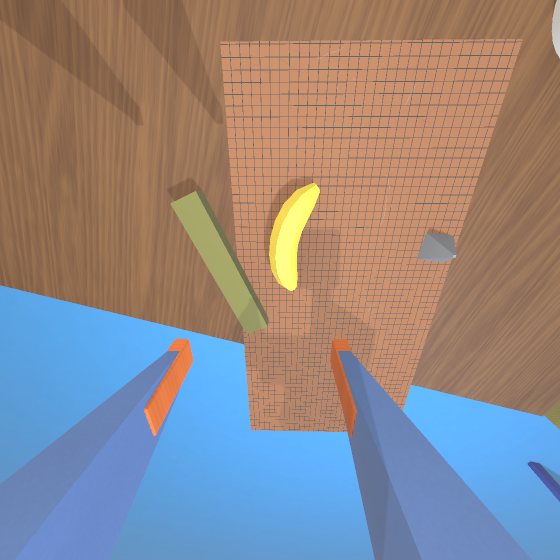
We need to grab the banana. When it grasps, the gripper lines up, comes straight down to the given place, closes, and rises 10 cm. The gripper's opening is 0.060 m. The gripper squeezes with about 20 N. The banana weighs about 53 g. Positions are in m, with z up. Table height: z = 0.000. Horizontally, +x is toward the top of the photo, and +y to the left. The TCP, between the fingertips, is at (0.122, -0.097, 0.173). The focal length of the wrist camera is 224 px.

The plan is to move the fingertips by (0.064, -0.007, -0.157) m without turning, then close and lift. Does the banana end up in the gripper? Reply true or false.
false
